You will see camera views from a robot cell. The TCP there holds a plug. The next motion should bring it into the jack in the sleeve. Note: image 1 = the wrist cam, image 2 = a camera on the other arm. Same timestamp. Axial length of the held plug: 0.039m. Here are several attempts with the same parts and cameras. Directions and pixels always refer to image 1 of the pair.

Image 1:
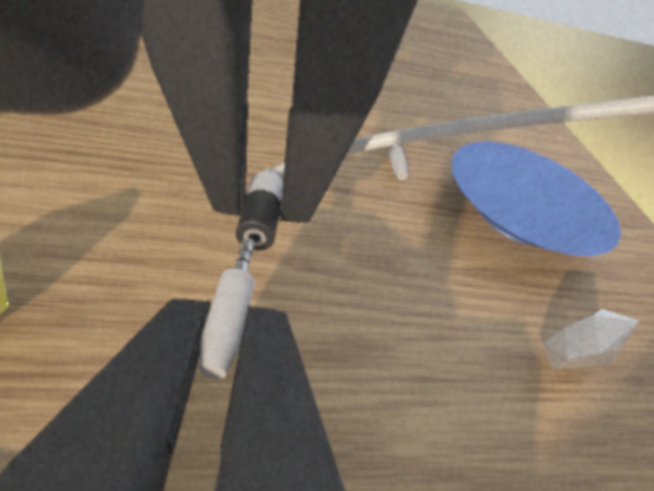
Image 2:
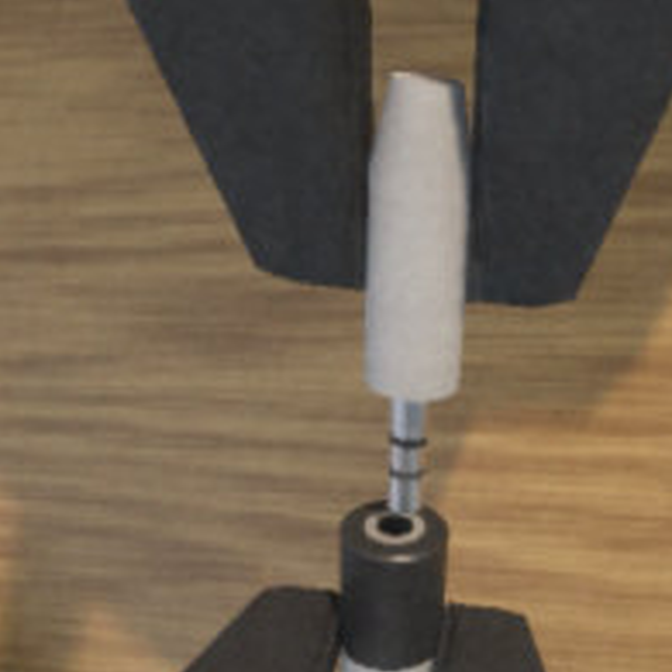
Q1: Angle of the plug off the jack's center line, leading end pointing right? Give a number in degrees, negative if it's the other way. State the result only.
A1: 1
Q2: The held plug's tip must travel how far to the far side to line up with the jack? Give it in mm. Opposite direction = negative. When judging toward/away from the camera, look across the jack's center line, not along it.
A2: 1.0
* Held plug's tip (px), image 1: (248, 241)
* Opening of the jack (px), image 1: (254, 237)
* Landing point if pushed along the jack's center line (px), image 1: (250, 233)

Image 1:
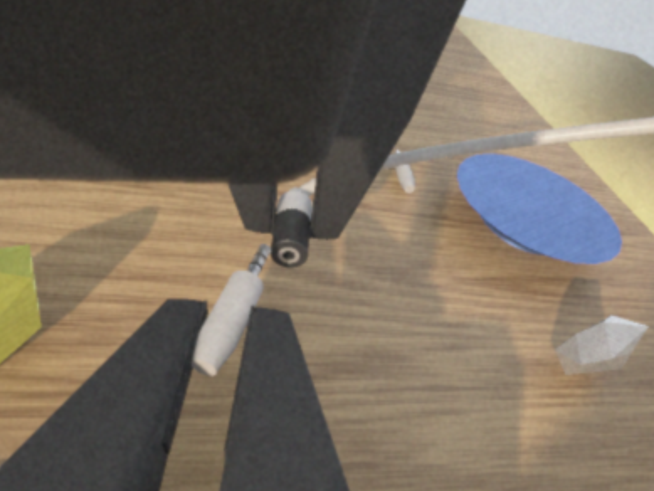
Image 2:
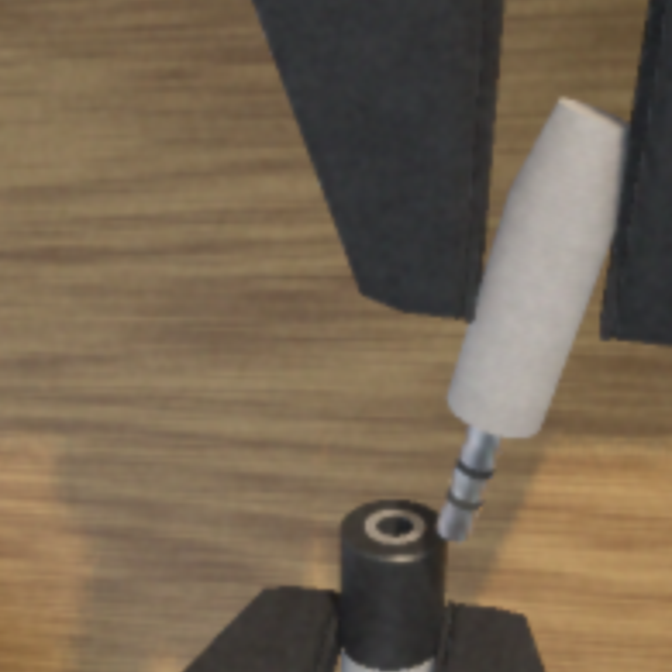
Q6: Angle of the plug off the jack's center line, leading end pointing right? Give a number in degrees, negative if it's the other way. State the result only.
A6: 12
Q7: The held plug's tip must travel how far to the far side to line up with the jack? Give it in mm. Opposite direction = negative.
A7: 5.5
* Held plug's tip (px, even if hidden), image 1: (265, 247)
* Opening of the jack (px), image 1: (288, 255)
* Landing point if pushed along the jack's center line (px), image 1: (267, 237)
